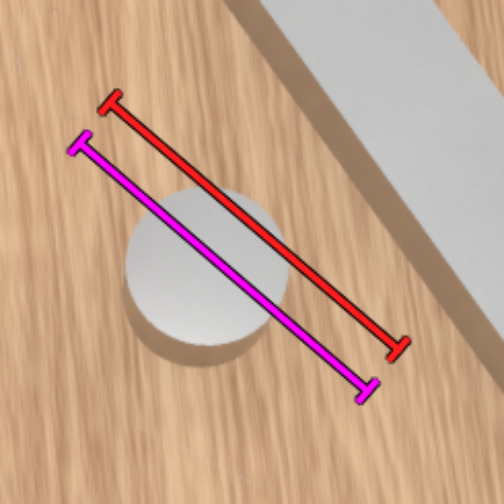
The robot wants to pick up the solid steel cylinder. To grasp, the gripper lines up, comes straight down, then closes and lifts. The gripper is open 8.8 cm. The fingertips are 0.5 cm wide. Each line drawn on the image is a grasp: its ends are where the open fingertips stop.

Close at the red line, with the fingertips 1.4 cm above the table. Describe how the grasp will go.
It slips out as the fingers close.
